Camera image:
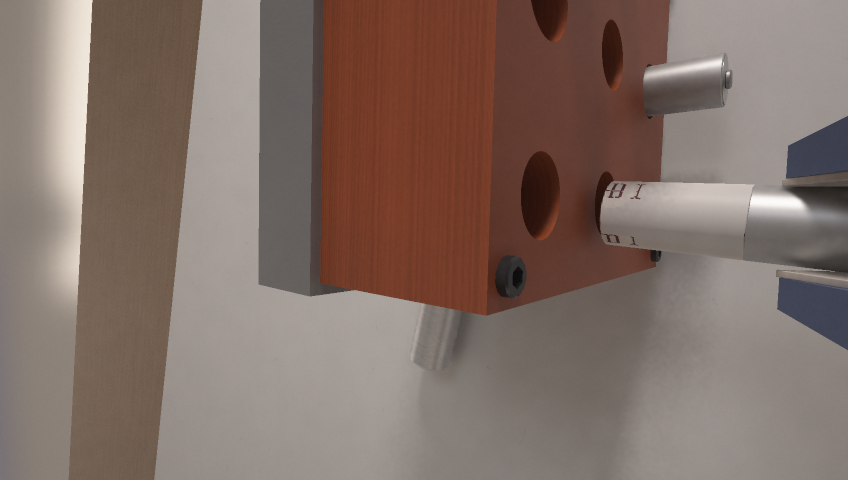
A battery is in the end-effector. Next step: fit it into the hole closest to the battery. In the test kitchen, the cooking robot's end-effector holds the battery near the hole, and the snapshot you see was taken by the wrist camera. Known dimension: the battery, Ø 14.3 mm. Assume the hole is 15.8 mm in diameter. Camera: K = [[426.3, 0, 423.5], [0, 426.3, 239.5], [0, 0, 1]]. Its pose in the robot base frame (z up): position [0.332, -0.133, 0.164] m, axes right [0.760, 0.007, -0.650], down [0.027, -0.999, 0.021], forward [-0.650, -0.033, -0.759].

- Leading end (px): (609, 212)
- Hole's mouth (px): (606, 204)
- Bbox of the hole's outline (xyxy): [594, 171, 616, 236]
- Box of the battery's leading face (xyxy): [598, 181, 620, 244]
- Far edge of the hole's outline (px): (616, 204)
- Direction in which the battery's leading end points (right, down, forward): [-0.75, -0.11, 0.65]
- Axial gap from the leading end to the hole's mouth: 2.9 mm
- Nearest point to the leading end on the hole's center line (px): (619, 204)
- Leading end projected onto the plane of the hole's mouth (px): (596, 212)
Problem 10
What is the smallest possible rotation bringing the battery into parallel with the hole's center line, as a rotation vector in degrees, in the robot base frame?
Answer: [0, 0, 4]
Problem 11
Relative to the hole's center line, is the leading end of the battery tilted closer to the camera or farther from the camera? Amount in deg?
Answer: 0.4° farther
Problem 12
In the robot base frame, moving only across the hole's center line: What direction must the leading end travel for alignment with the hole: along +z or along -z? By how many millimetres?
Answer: 6.5 mm -z
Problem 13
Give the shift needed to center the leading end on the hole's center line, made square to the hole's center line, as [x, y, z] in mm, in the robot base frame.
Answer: [0.1, 2.2, -6.5]
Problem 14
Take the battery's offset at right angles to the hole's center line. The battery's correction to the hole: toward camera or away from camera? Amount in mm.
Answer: Away from camera, 6.6 mm.
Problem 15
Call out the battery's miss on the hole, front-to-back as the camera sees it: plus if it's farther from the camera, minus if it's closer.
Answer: -6.6 mm
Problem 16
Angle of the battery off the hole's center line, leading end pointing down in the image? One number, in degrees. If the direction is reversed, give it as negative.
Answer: -3.6
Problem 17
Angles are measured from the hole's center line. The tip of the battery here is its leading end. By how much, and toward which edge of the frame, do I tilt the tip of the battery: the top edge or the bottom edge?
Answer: 3.6° toward the bottom edge
